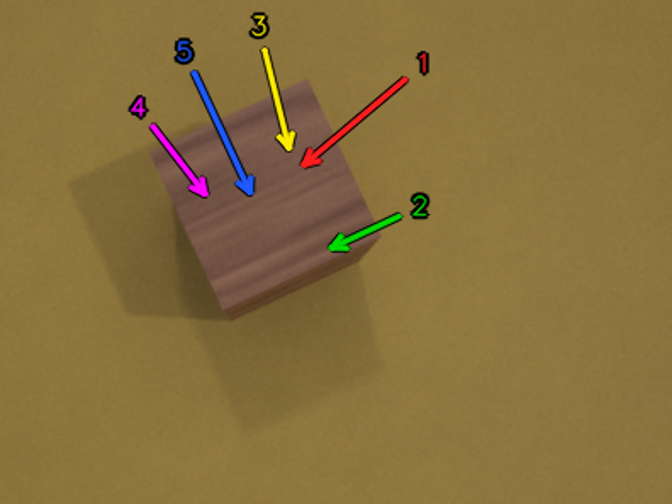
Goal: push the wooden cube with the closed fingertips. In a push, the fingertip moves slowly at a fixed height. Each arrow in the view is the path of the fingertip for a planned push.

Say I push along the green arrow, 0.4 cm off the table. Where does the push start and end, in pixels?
From (399, 216) to (331, 247)

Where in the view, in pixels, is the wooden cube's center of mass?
(265, 212)

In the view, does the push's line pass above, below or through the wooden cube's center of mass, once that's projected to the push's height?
Below it

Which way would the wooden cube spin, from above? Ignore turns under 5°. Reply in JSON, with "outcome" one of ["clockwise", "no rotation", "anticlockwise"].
{"outcome": "clockwise"}
